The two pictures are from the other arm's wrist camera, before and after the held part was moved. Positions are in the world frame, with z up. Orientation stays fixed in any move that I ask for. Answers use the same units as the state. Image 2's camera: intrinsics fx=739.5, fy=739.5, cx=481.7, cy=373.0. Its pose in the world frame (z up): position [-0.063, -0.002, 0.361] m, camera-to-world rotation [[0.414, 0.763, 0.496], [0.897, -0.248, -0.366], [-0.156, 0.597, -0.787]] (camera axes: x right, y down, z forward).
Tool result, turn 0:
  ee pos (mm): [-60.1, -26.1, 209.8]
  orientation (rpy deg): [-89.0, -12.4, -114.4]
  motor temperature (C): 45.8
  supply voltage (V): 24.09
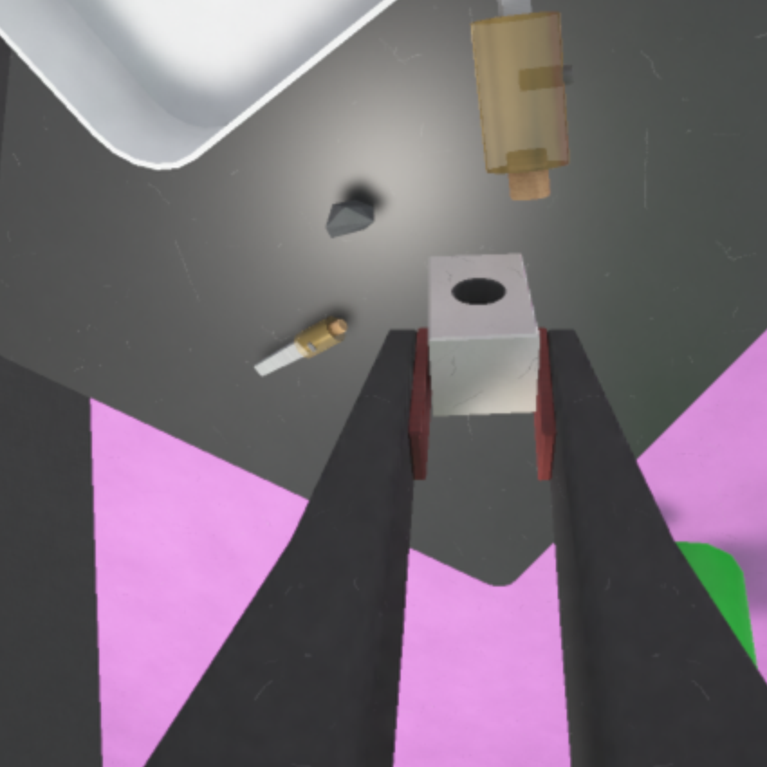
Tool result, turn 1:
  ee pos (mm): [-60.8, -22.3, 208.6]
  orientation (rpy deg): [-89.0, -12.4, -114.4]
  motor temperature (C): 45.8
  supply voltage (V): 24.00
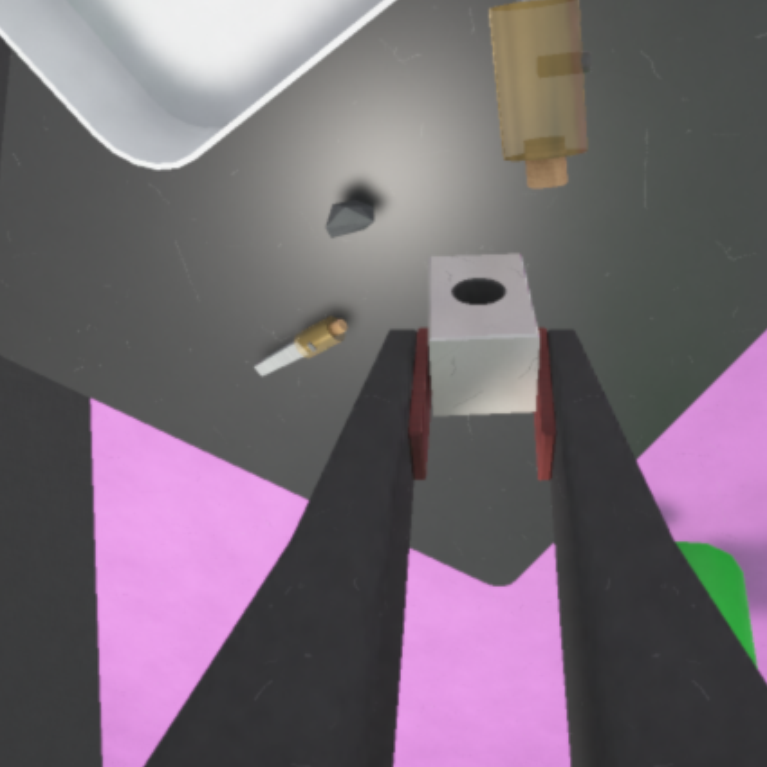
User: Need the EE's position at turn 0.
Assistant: [-60.1, -26.1, 209.8]

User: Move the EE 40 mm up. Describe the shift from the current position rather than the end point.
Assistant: [0.0, 0.0, 40.0]
